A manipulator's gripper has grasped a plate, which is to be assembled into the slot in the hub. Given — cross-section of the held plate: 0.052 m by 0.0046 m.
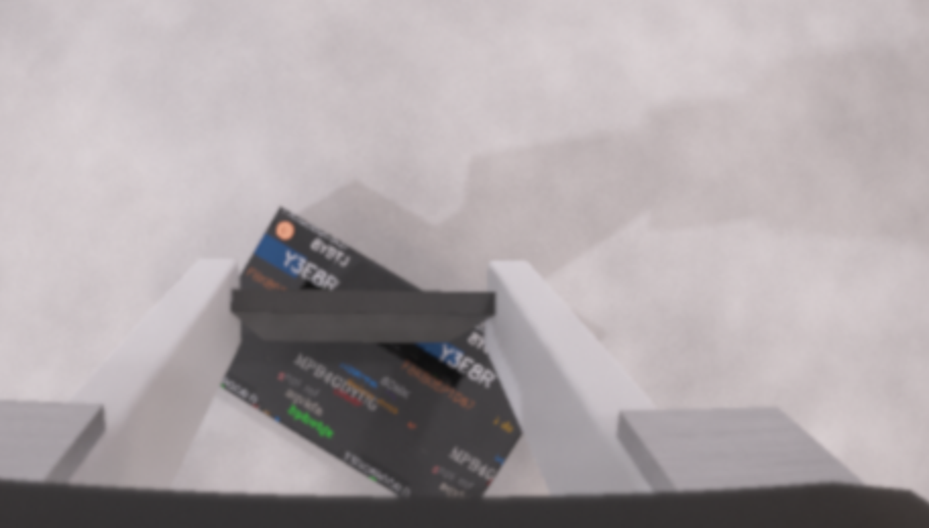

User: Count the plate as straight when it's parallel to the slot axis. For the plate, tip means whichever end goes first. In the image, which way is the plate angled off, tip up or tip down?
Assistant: Tip down
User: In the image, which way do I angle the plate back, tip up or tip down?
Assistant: Tip up
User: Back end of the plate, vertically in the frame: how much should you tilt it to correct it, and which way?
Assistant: 8°, down
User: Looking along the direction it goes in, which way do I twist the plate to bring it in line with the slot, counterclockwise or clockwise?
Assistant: Twist it 31° clockwise.
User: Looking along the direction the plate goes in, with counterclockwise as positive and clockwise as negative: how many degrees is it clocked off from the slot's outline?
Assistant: 31°
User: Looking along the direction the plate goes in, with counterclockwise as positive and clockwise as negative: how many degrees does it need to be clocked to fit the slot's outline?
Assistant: -31°
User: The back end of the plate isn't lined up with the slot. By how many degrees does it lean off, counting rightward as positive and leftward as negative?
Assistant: +5°
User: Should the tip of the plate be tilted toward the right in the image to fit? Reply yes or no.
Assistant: yes
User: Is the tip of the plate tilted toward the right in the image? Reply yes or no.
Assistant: no
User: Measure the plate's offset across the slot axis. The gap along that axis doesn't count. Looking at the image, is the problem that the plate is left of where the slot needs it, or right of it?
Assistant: It's left of it.
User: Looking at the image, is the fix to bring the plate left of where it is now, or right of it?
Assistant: The fix is to bring it right.
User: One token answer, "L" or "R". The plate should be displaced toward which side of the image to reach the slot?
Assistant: R
